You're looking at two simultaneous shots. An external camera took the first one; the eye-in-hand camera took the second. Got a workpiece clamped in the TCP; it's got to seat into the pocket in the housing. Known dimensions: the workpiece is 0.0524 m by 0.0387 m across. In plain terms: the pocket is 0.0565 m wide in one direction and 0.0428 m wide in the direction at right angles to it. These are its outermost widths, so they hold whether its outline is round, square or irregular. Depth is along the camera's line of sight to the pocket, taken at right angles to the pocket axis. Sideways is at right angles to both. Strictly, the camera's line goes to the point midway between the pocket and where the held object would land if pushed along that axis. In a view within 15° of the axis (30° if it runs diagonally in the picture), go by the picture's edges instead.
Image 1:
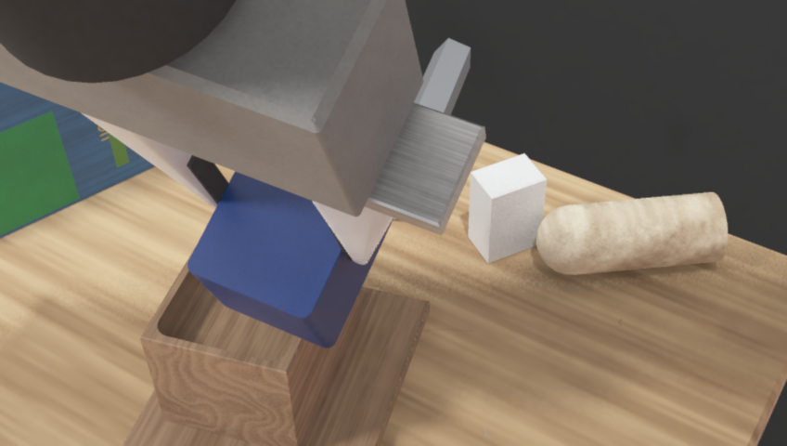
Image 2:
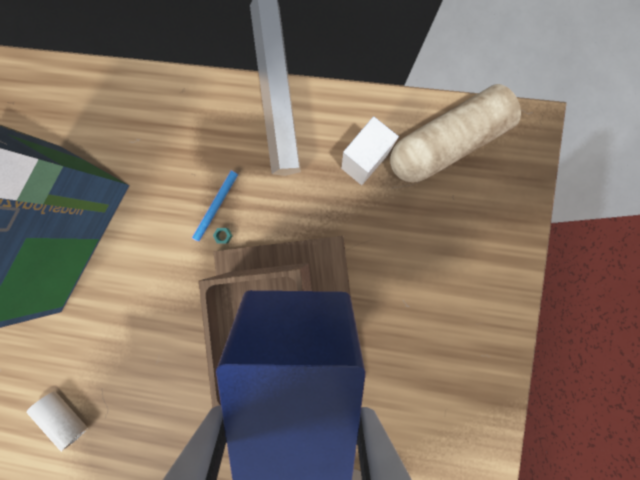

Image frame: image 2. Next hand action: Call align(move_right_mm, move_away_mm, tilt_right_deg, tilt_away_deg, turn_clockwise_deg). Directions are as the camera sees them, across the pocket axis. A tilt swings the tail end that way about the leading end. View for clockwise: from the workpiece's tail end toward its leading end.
align(-15.7, 14.4, -15, -20, -9)
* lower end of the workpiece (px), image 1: (312, 249)
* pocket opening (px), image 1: (251, 281)
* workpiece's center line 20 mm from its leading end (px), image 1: (297, 227)
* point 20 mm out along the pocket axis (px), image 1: (244, 237)
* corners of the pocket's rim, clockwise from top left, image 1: (225, 209), (343, 233), (281, 363), (151, 332)
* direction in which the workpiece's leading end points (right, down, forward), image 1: [0.14, 0.35, 0.93]
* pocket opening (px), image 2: (256, 342)
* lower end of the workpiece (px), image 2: (297, 346)
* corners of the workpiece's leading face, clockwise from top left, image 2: (242, 289), (351, 291), (342, 394), (251, 393)
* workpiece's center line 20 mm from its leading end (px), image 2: (294, 391)
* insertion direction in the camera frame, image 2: [0.07, 0.02, 1.00]
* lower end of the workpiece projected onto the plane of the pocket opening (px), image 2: (301, 333)
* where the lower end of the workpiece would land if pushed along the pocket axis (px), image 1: (316, 290)

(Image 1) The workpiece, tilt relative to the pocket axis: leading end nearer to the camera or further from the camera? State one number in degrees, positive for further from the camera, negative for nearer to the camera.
23
